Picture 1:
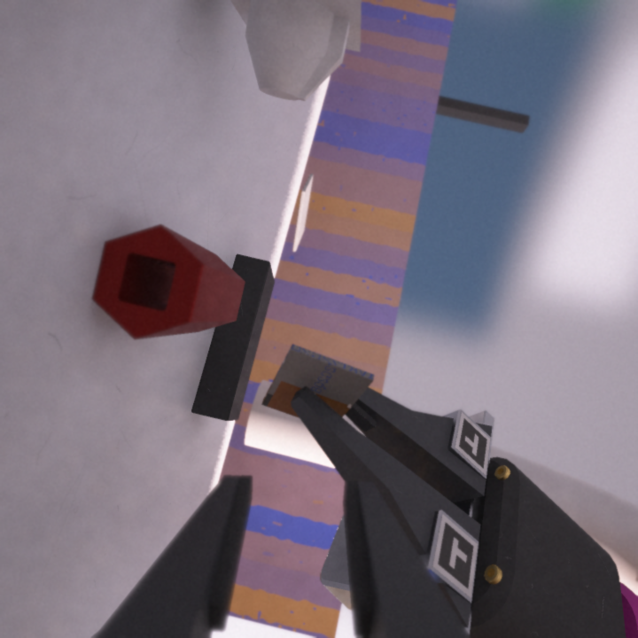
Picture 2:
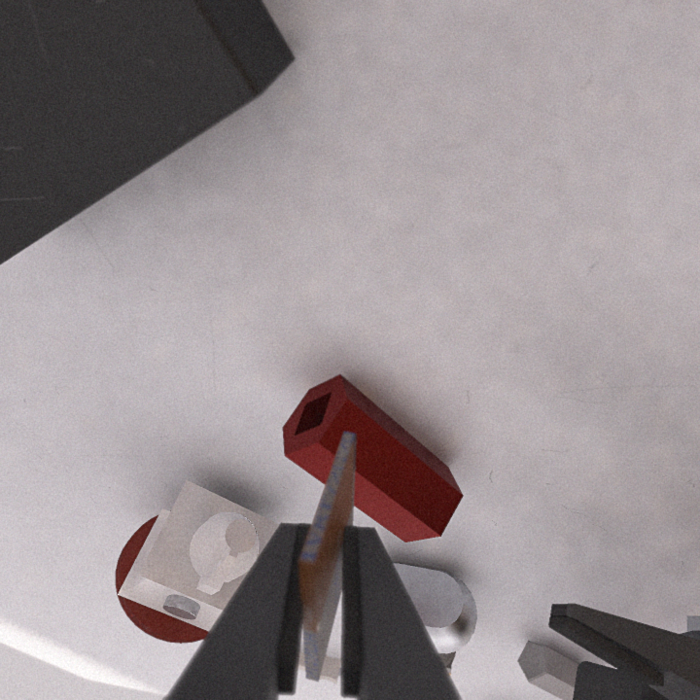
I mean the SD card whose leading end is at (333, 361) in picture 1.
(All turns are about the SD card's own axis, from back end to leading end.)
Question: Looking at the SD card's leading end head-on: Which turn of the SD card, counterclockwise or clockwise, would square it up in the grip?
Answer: Clockwise

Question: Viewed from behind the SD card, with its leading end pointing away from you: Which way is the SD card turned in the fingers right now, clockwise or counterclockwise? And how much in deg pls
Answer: Clockwise, 12.2 degrees
